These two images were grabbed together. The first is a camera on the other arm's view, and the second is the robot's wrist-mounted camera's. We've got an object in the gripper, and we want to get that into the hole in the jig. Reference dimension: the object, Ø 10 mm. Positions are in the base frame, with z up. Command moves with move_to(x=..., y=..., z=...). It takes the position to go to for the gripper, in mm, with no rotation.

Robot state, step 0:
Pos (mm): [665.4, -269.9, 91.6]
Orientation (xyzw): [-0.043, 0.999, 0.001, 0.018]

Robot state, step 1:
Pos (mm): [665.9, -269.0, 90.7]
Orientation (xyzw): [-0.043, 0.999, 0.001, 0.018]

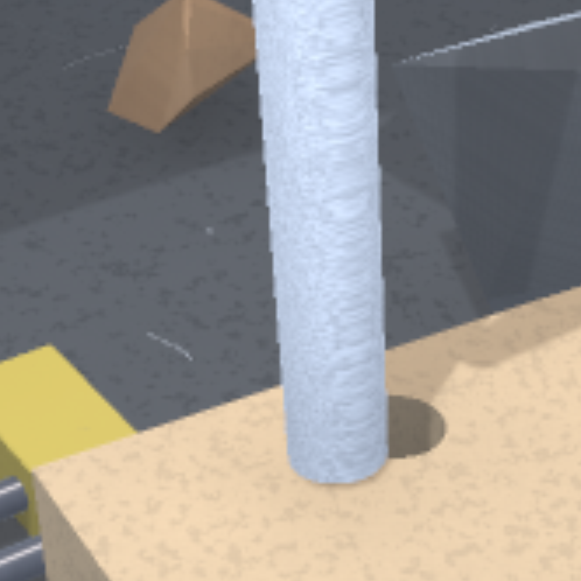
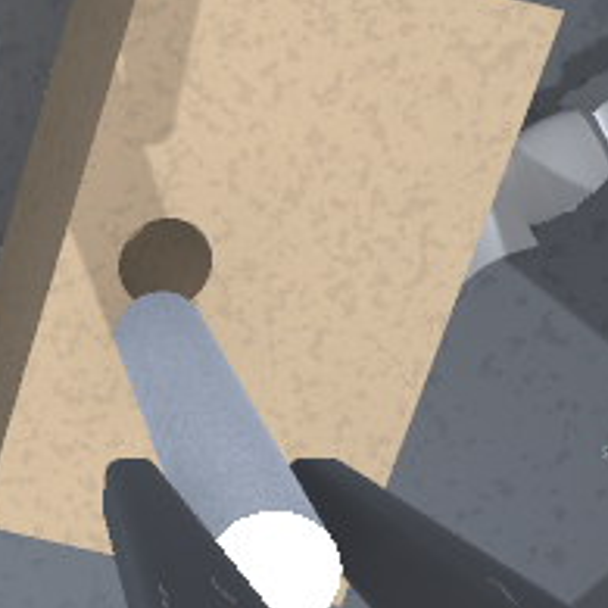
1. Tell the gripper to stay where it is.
move_to(x=665.9, y=-269.0, z=90.7)

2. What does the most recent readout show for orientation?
[-0.043, 0.999, 0.001, 0.018]

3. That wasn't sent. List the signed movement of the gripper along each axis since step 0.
[0.5, 0.9, -0.9]
